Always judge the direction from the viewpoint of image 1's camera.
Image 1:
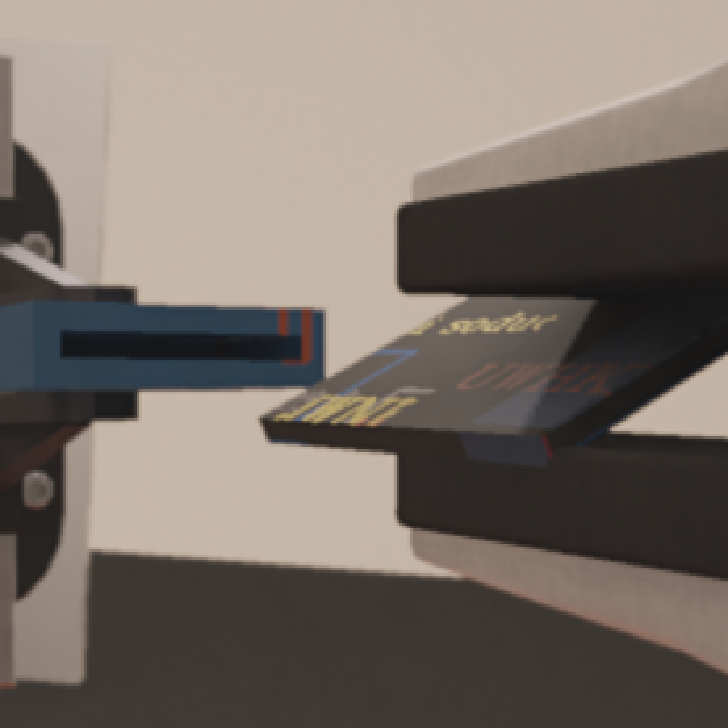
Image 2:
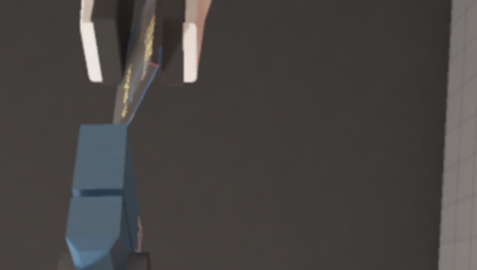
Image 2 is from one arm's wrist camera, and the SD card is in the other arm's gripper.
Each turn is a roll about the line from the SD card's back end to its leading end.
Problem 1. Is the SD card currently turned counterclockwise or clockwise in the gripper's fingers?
counterclockwise
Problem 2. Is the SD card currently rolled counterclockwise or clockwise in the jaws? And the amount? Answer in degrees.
26° counterclockwise
